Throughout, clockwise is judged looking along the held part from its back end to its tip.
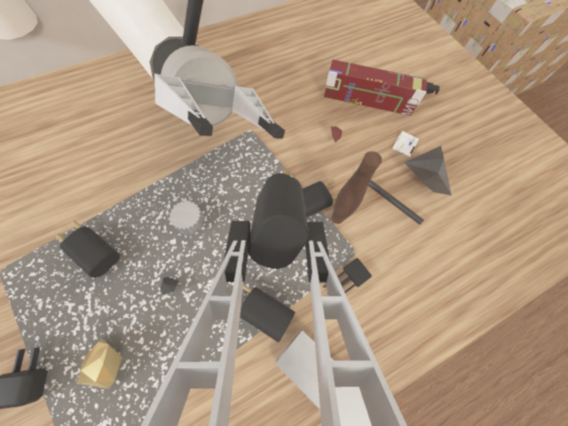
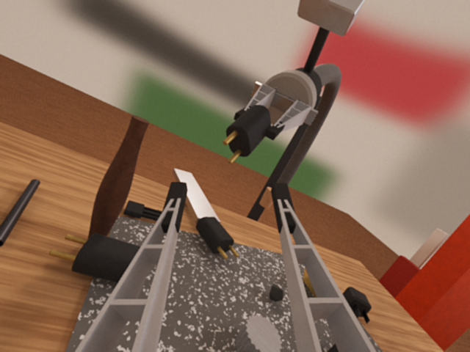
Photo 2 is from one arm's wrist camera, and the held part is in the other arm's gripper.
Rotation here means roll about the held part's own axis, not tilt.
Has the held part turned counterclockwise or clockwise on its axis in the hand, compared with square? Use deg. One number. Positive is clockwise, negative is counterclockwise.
+25
